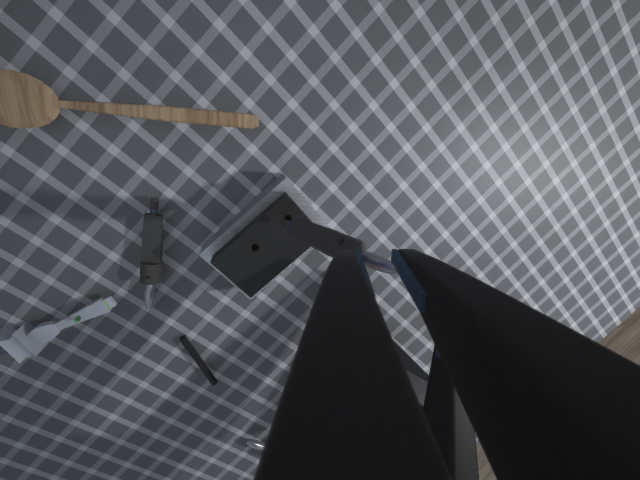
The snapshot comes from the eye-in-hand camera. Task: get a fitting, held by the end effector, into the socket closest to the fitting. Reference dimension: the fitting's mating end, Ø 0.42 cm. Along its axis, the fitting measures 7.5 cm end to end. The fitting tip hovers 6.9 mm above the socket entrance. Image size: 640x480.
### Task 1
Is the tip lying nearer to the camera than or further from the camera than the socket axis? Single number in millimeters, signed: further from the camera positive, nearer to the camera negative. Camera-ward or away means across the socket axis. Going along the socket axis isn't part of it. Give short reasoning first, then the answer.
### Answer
Tip at [283, 222], socket at [288, 218]
Gap along the axis ≈ 6.9 mm
Pushed straight in, it lands at [282, 218]
Its miss has a component of 2.1 px nearer to the camera
Scale that way ≈ 1.68 px/mm
Offset = 2.1 / 1.68 = 1.2 mm
Final answer: -1.2
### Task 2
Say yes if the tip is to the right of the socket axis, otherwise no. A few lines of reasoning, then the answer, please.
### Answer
Tip at [283, 222], socket at [288, 218]
Gap along the axis ≈ 6.9 mm
Pushed straight in, it lands at [282, 218]
Its miss has a component of 5.6 px to the left
Scale that way ≈ 1.75 px/mm
Offset = 5.6 / 1.75 = 3.2 mm
Final answer: No
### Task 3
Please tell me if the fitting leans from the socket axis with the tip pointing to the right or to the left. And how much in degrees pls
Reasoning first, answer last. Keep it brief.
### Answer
Tip at [283, 222]
50 mm back along its center line: [348, 249]
If it were straight, that would be at [294, 256]
The difference has a component of 54.4 px to the right
At about 2.37 px/mm, that's 54.4 / 2.37 = 23.0 mm
Its tail end leans asin(23.0 / 50) = 27° that way, so its tip points to the left
Final answer: Left, 27°
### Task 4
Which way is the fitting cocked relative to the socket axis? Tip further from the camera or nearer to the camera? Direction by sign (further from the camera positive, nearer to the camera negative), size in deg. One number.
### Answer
-11
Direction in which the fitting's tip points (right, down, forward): [-0.65, -0.28, 0.70]
